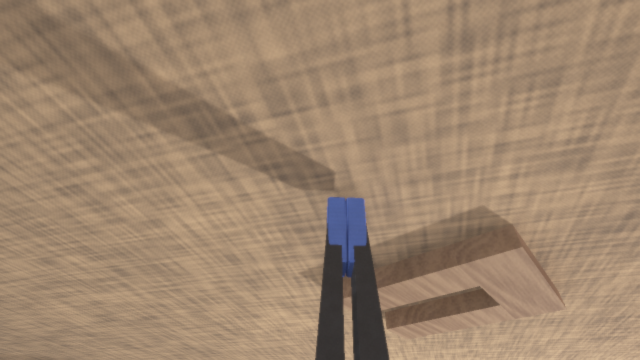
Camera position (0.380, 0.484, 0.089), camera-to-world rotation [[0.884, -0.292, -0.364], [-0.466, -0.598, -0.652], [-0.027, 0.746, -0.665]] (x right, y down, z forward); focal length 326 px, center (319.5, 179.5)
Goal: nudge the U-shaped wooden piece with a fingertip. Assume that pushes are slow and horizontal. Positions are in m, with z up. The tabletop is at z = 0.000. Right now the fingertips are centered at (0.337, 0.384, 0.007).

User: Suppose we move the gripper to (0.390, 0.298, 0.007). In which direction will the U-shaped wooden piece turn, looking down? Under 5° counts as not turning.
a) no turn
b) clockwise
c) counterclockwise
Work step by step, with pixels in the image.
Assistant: The push goes from (344, 206) to (503, 268).
In the image, it goes mostly right.
The center of mass is at (455, 293).
The push's line passes above the center of mass.
Pushing right, above the center of mass, turns it clockwise.
Answer: b

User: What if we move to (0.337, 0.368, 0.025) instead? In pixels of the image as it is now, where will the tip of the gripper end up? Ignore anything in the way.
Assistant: (362, 262)

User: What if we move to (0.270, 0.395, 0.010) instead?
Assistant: (204, 238)

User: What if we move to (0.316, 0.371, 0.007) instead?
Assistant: (316, 233)

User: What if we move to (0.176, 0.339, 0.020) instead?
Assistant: (152, 323)
